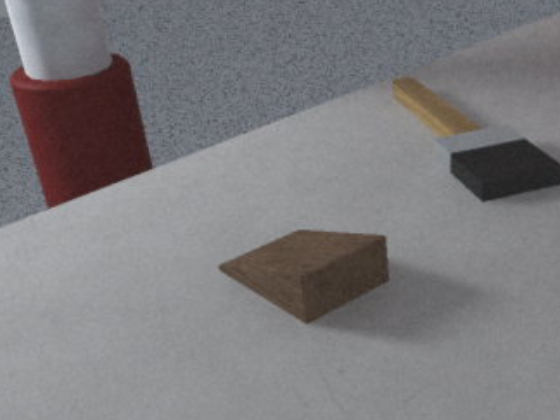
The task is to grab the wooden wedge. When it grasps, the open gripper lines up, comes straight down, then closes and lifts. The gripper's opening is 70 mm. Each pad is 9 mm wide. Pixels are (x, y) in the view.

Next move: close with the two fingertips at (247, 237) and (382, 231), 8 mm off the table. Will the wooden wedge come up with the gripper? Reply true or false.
false
